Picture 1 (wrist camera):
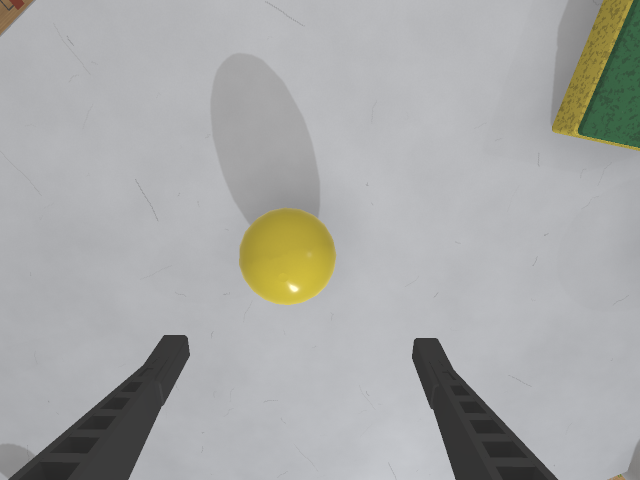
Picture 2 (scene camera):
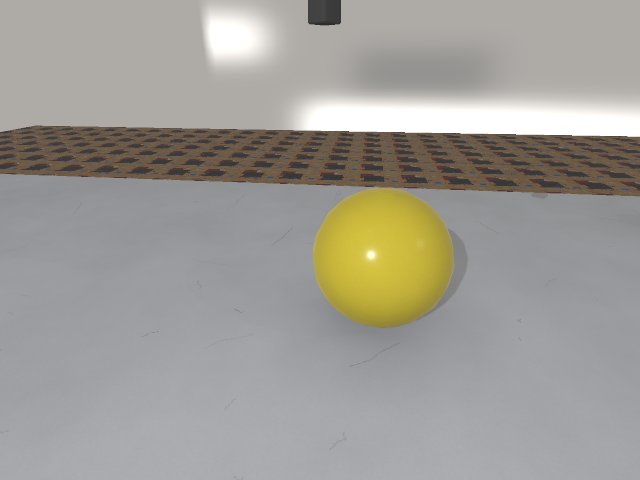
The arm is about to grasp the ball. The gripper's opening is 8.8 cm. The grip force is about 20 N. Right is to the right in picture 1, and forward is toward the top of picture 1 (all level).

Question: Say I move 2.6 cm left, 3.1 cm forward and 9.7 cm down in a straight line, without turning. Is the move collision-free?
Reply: Yes.
